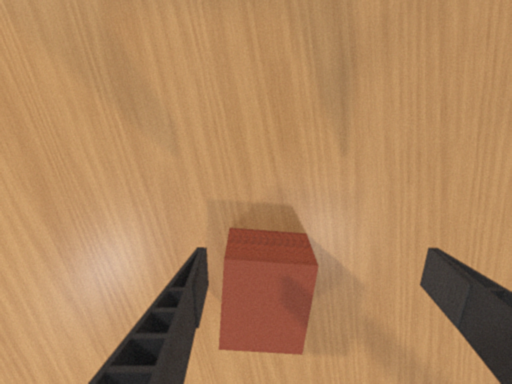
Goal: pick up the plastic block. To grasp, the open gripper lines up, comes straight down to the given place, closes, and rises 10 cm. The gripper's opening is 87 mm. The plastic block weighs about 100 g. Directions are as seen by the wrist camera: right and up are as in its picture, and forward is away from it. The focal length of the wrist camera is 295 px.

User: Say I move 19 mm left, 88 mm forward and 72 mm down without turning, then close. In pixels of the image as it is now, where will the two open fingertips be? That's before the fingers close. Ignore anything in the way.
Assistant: (201, 337) and (326, 337)

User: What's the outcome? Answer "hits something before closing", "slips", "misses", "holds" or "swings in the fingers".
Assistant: misses

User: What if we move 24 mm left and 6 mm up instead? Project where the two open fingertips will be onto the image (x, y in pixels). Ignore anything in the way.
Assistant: (149, 250) and (364, 250)

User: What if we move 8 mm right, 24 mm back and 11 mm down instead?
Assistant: (220, 318) and (490, 318)

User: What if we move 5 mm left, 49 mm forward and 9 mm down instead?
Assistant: (213, 261) and (365, 261)

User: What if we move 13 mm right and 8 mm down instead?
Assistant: (239, 286) and (454, 286)

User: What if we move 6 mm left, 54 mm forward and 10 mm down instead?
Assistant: (212, 260) and (360, 260)

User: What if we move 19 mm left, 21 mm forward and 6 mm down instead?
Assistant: (175, 268) and (357, 268)

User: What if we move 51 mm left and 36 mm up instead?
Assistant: (81, 177) and (298, 178)

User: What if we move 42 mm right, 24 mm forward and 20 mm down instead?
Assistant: (302, 295) and (480, 295)
